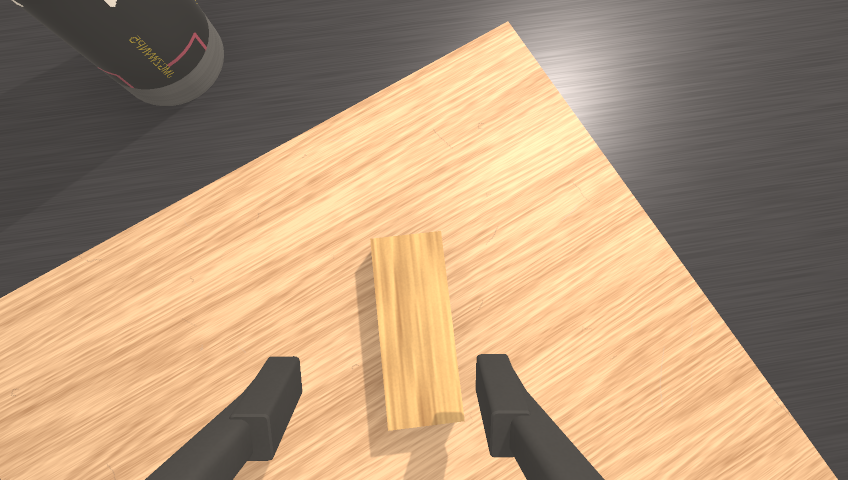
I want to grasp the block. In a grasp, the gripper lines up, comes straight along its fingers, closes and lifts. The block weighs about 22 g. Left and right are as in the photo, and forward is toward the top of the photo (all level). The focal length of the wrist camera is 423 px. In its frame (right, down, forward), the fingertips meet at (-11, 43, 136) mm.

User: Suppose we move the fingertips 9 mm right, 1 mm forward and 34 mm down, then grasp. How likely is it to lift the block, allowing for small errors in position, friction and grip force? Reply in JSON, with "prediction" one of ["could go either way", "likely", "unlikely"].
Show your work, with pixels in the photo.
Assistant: Open fingertips: (347, 361) and (486, 359)
Their height above the table: 9 mm
Way in: clear.
The fingers overlap it by 12 mm from their tips.
Width at the pads: 29 mm
Once gripped, the pads press on it about 5° from head-on.
Weight: about 22 g
Center of mass: (415, 326)
The pads can hold that.
Answer: {"prediction": "likely"}

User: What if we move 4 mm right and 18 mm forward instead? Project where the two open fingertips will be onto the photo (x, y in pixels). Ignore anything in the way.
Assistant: (316, 318) and (486, 316)

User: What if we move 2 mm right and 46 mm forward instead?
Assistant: (314, 233) and (478, 232)

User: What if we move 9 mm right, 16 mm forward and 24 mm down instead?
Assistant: (344, 324) and (490, 322)
